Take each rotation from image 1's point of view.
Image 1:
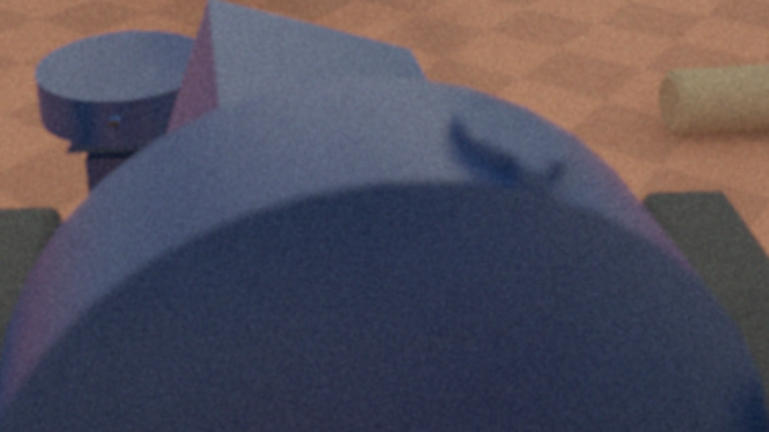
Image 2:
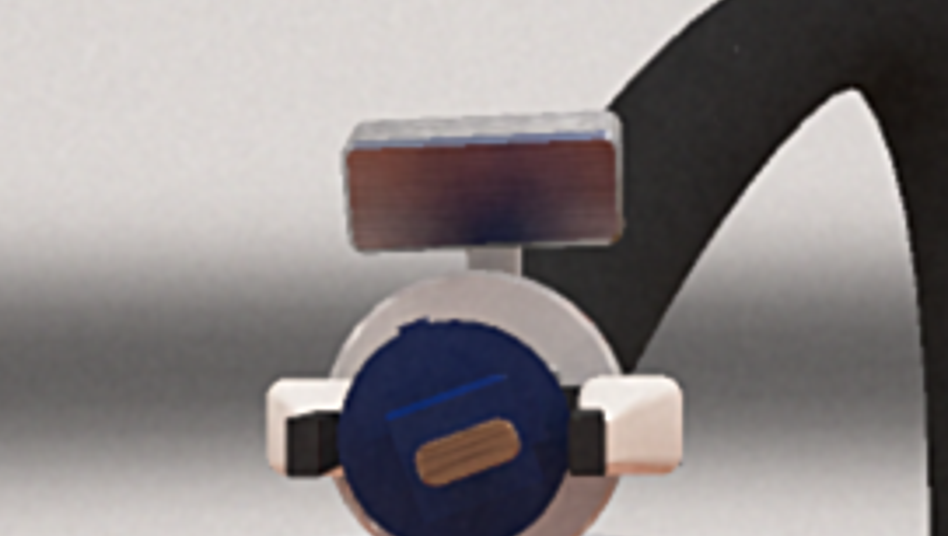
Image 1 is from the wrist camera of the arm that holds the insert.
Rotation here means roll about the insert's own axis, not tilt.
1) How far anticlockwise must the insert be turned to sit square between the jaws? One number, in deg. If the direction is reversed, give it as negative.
19.3
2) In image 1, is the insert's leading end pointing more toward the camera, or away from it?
Away
